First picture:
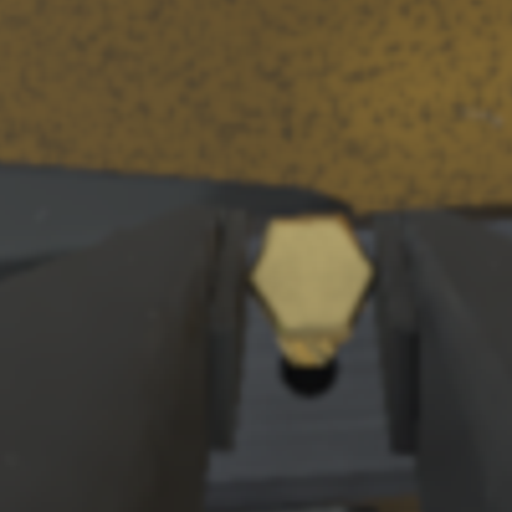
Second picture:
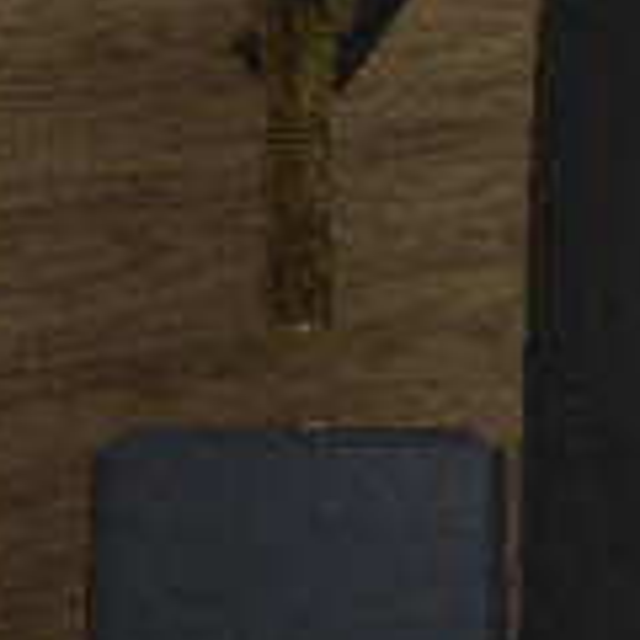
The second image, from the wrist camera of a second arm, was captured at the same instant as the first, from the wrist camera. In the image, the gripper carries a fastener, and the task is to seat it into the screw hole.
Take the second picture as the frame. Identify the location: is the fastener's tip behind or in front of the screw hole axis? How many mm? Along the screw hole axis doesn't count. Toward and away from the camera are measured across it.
0.1 mm behind
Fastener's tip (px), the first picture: x=310, y=334
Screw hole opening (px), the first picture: x=309, y=368
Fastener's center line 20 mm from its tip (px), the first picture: x=311, y=303
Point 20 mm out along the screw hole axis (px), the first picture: x=309, y=342
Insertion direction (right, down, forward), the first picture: [0.04, 0.22, 0.97]
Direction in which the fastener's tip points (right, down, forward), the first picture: [0.04, 0.22, 0.97]
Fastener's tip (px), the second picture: x=298, y=344
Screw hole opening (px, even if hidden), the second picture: x=316, y=515
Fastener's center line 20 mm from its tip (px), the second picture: x=298, y=120
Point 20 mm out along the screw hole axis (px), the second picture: x=316, y=282
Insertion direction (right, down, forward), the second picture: [0.00, 0.97, -0.25]
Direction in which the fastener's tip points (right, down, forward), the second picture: [0.00, 0.97, -0.25]
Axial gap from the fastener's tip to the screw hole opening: 14.6 mm
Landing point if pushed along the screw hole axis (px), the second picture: x=299, y=515
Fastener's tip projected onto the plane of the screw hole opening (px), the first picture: x=309, y=354
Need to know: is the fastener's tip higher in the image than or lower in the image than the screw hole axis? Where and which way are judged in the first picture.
Higher
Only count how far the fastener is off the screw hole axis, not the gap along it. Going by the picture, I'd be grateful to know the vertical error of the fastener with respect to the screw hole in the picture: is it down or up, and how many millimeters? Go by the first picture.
Up, 1.4 mm
